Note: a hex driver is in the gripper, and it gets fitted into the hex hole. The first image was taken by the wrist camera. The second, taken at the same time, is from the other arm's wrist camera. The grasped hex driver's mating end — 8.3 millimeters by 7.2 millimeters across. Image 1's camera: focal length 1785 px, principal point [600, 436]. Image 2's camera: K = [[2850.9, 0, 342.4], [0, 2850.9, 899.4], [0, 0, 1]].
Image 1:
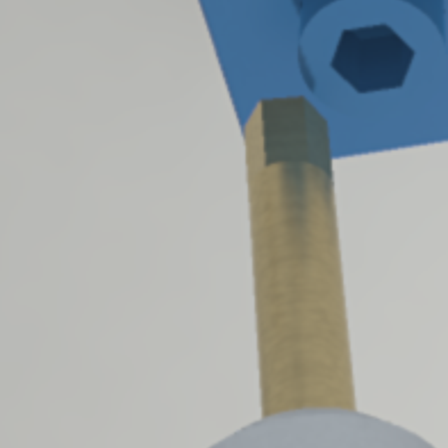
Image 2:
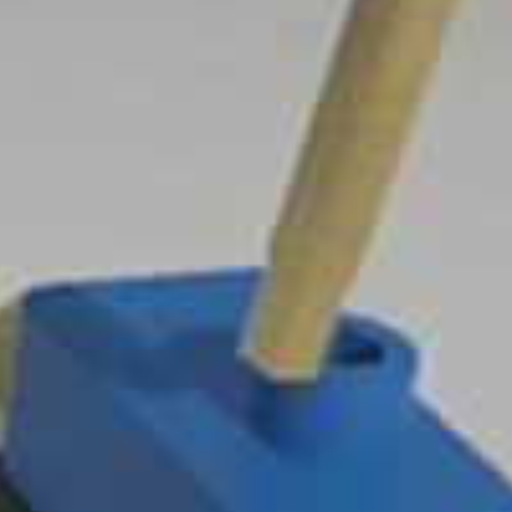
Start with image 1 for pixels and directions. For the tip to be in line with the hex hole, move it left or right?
Right
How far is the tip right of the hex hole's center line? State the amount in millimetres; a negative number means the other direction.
-8.4
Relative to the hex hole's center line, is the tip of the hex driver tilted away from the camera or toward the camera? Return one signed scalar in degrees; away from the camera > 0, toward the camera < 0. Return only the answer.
-8
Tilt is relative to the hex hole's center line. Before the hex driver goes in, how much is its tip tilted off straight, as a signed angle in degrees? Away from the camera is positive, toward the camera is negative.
-8°
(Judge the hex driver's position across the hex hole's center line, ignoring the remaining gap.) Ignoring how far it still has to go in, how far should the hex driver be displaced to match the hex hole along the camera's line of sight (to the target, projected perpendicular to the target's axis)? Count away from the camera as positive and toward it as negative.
-6.8 mm
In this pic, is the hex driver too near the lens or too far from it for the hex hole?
Too far
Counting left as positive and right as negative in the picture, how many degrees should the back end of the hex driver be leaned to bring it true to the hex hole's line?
6°
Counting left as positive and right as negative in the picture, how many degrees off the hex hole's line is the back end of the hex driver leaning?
-6°
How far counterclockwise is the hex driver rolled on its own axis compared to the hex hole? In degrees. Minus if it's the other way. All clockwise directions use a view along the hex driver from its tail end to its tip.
-8
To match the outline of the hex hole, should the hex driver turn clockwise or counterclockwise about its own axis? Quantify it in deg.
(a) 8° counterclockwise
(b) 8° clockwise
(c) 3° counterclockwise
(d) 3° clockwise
a
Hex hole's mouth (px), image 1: [372, 59]
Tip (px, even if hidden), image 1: [285, 121]
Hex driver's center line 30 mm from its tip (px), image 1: [304, 349]
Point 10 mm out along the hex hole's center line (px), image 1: [372, 117]
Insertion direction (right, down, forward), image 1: [-0.08, -0.70, 0.71]
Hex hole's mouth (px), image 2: [343, 345]
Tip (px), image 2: [278, 359]
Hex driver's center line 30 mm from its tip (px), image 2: [383, 61]
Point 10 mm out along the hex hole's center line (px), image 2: [362, 246]
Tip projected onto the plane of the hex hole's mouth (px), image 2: [274, 377]
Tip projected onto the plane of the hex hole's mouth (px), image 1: [286, 110]
